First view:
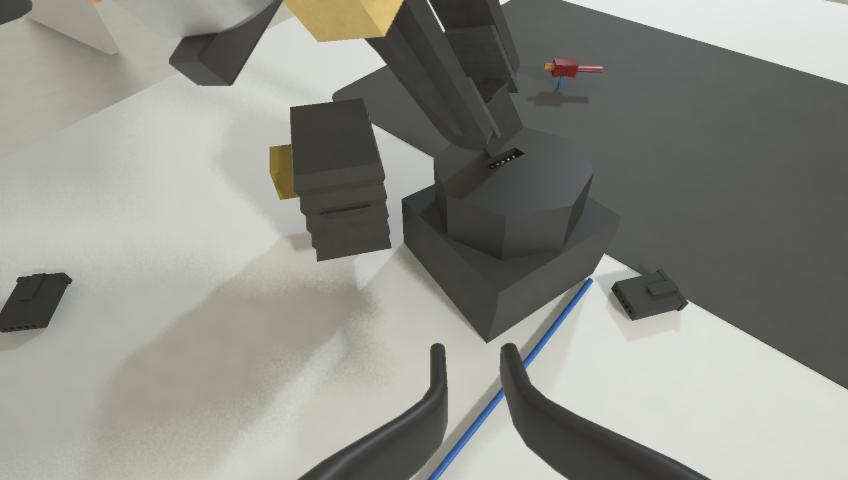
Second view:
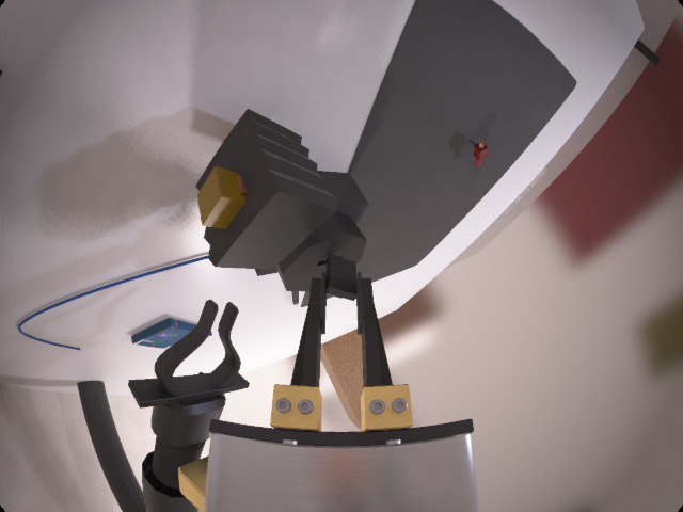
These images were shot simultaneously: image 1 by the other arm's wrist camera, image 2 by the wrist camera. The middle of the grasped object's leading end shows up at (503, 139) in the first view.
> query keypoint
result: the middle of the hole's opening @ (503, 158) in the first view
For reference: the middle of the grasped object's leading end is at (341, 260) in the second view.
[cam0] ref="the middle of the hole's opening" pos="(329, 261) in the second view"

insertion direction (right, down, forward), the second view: [-0.47, -0.77, 0.44]
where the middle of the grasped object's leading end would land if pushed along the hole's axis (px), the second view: (338, 254)
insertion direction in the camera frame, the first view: [0.06, 0.71, 0.70]
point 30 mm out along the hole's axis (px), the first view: (511, 74)
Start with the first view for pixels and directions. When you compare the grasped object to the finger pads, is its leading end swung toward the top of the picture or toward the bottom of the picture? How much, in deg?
Can't tell exactly from this view: probably between 14.0° up and 19.0° down. I'd look again from closer, or from another side.
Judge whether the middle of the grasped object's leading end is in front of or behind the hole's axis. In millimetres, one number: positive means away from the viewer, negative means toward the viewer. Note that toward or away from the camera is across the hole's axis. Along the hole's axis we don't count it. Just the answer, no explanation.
5.8
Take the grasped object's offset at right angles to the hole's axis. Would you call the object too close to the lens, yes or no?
No
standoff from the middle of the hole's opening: 4.0 mm
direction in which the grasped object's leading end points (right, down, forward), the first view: [0.47, 0.39, 0.80]
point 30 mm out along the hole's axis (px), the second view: (355, 305)
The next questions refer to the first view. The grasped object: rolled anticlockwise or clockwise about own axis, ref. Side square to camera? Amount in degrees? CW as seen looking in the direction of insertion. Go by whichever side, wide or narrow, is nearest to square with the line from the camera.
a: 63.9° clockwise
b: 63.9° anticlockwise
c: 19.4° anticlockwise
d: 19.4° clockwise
c
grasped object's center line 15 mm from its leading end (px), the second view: (341, 282)
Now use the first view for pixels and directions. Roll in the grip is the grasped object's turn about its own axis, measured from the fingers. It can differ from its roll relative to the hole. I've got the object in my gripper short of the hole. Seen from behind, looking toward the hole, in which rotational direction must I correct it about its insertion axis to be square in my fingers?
Counter-clockwise
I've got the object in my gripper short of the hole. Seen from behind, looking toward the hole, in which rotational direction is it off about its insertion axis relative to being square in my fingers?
Clockwise
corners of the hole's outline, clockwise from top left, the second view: (319, 260), (342, 256), (338, 261), (316, 266)
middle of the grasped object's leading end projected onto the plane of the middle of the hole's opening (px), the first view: (502, 149)
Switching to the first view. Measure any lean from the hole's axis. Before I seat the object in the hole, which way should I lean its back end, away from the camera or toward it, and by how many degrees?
Away from the camera, by 22.9 degrees.
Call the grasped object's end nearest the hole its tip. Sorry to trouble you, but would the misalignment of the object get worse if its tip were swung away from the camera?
Yes
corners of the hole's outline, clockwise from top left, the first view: (481, 162), (515, 147), (525, 153), (491, 169)
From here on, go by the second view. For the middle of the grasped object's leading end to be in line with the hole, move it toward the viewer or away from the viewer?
away
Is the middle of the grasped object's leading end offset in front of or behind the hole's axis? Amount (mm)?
in front, 1.2 mm
